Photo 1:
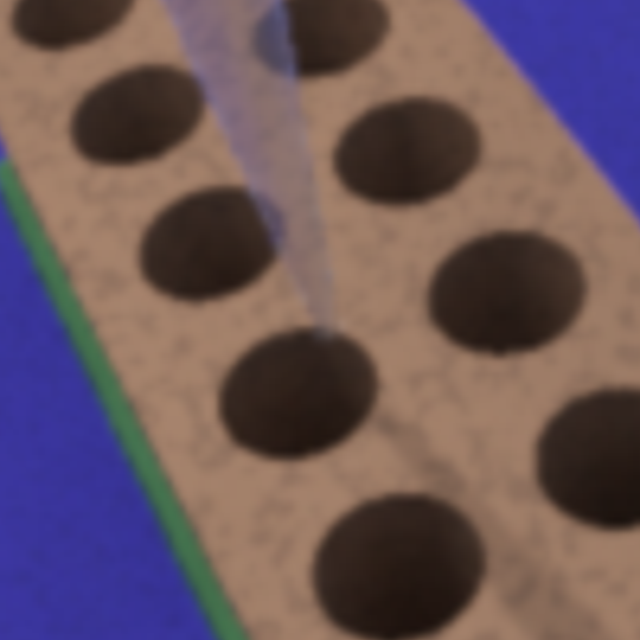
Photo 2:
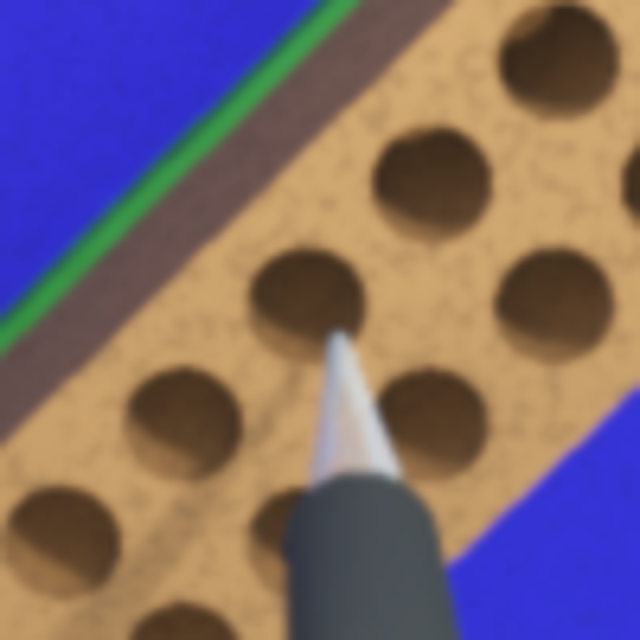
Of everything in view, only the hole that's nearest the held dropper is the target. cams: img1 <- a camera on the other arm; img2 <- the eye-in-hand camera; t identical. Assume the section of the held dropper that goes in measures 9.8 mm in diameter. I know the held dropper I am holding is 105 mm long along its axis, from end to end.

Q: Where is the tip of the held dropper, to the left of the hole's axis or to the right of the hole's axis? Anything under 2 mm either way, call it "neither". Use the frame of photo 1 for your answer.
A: Right
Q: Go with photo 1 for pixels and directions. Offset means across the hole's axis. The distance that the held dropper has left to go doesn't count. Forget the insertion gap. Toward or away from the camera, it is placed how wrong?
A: Too far away from the camera
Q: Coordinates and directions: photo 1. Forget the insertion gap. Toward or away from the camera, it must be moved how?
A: Toward the camera
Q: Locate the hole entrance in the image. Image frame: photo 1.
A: (297, 392)
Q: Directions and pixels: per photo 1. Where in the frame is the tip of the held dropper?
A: (329, 329)
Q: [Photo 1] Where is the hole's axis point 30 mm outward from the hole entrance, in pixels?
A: (207, 139)
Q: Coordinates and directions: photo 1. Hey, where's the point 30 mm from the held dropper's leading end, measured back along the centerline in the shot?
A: (243, 59)
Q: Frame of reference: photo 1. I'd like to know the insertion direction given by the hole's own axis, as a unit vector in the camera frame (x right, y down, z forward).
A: [0.17, 0.47, 0.87]
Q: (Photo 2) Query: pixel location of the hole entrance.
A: (306, 305)
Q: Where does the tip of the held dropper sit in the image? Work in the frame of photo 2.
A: (338, 342)
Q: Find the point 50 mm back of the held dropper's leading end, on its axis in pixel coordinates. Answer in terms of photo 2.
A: (359, 528)
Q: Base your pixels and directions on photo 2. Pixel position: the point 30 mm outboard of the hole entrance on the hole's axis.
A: (313, 398)
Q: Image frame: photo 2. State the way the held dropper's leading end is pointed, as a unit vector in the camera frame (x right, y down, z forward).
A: [0.00, -0.12, 0.99]
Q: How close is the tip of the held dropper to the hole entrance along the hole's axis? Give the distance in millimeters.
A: 5 mm
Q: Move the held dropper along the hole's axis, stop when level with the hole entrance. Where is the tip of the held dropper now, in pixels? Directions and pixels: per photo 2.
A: (336, 328)
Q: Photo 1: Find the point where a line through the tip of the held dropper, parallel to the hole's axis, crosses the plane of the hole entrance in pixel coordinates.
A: (341, 365)
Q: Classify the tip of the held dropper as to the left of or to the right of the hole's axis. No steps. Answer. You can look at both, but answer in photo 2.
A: Right
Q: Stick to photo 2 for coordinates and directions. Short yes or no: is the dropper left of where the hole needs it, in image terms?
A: No
